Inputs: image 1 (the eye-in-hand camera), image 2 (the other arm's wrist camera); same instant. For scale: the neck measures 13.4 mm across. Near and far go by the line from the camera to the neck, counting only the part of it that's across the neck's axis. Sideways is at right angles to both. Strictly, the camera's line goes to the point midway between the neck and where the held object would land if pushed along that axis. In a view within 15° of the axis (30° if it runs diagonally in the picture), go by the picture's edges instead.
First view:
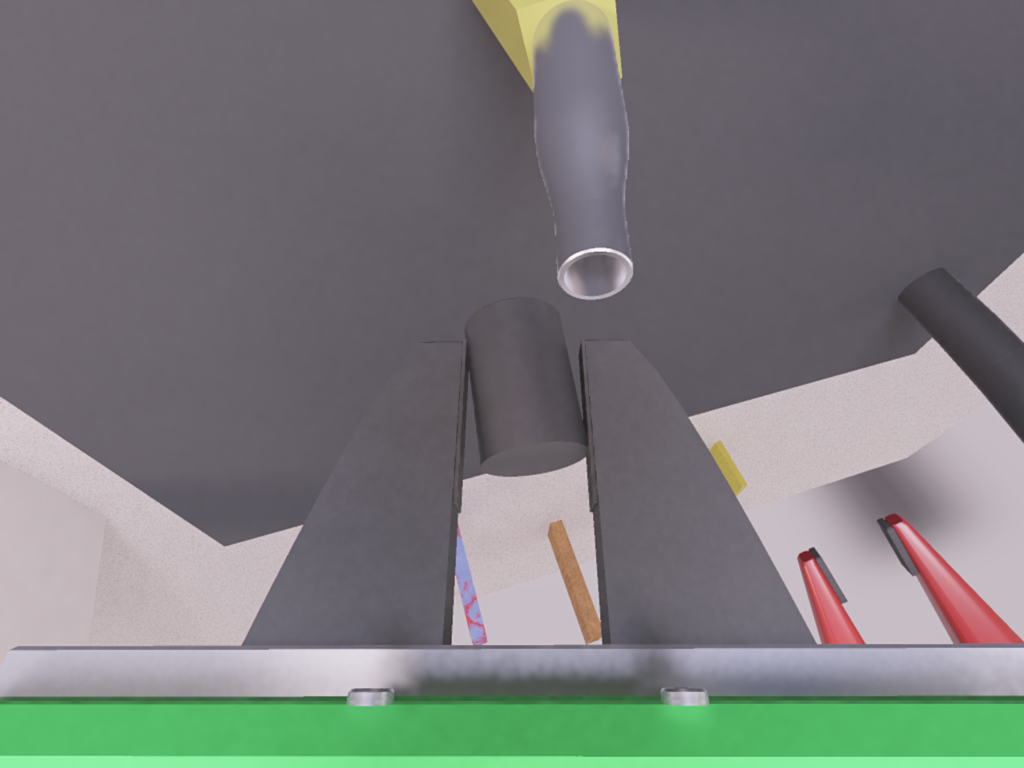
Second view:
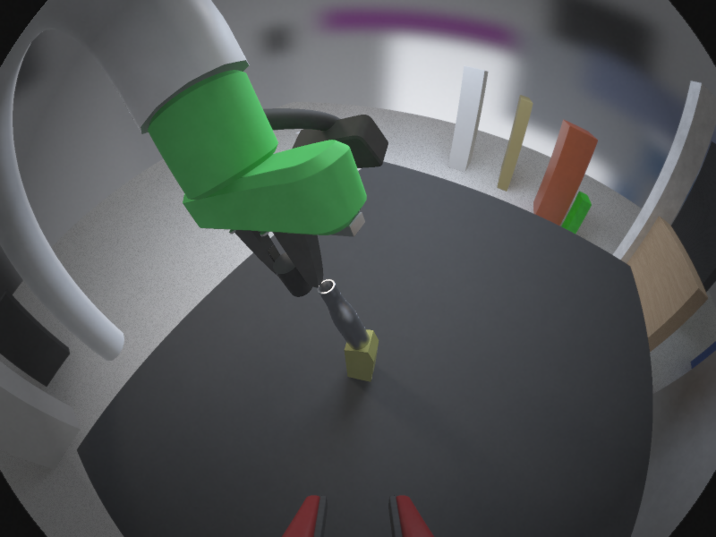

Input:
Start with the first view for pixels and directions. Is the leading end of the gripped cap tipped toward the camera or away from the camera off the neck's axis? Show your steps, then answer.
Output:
Leading end at (512, 325)
20 mm back along its center line: (529, 424)
If it were straight, that would be at (512, 422)
The difference has a component of 4.3 px away from the camera
At about 2.54 px/mm, that's 4.3 / 2.54 = 1.7 mm
Its back end leans asin(1.7 / 20) = 5° that way, so its leading end points toward the camera
Answer: toward
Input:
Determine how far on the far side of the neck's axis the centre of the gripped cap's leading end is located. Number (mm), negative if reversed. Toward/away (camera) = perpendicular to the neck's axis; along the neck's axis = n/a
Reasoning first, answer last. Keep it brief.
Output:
The first view: leading end at (512, 325), neck at (595, 276)
The second view: leading end at (301, 286), neck at (325, 286)
Let g be the gap along the axis, d the offset away from the first view's camera, and s the offset to the right in the first view
s ≈ -15.4 mm
In the first view it looks 6.8 mm out along the axis: 0.76 g + 0.65 d + 0.07 s = 6.8
In the second view it looks 8.8 mm out along the axis: 0.76 g - 0.4 d - 0.51 s = 8.8
Solving: g = 4.7 mm, d = 6.6 mm
Answer: +6.6
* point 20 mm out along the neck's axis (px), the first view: (604, 373)
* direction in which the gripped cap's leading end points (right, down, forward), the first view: [-0.15, -0.90, 0.42]
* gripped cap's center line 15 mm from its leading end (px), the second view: (292, 273)
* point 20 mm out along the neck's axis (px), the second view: (313, 266)
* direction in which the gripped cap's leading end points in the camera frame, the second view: [0.22, 0.61, 0.76]
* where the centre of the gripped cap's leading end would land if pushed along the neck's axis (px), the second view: (304, 290)
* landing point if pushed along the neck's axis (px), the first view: (512, 305)
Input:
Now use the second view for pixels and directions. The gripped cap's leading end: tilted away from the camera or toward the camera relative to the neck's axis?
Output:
away
